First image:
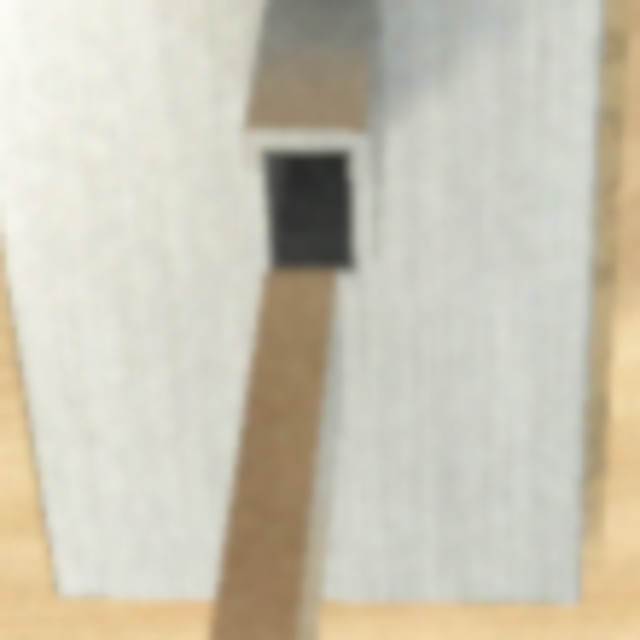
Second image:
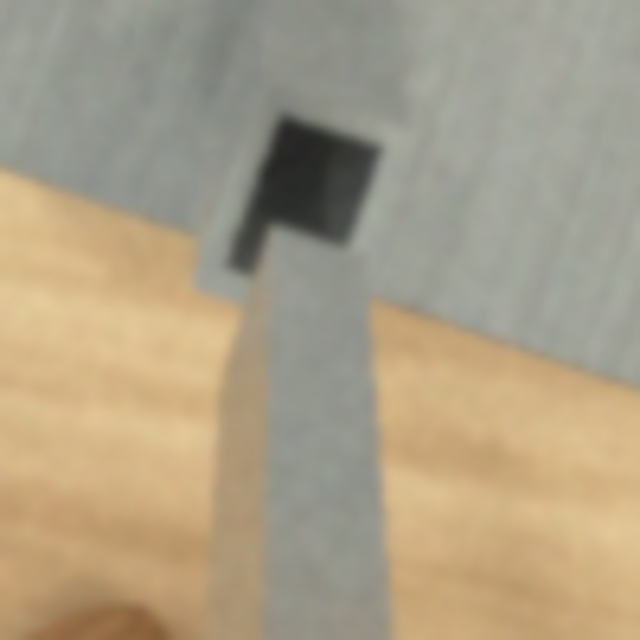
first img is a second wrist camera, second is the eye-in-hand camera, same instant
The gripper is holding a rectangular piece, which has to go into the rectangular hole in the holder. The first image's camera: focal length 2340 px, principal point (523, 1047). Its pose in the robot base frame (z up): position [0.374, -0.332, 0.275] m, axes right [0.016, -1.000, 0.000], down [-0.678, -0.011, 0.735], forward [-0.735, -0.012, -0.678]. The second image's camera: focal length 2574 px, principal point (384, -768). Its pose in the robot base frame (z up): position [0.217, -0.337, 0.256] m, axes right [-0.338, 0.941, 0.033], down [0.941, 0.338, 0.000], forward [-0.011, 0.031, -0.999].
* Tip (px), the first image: (305, 325)
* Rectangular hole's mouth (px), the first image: (308, 213)
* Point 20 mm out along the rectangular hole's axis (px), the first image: (293, 338)
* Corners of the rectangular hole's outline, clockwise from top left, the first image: (262, 151), (348, 153), (353, 272), (270, 271)
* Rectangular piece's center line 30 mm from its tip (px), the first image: (277, 547)
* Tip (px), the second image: (293, 316)
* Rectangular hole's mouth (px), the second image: (304, 210)
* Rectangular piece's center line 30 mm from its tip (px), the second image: (293, 589)
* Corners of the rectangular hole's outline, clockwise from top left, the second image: (280, 114), (383, 150), (327, 306), (224, 270)
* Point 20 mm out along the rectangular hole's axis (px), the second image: (304, 343)
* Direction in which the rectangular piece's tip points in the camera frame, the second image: [-0.03, 0.00, 1.00]
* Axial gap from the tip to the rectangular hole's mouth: 17.5 mm
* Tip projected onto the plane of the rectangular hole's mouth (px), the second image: (294, 202)
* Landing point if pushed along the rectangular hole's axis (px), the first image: (318, 216)

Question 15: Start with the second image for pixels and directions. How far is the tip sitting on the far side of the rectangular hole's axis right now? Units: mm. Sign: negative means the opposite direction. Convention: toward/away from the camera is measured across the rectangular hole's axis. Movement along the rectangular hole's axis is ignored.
-0.5
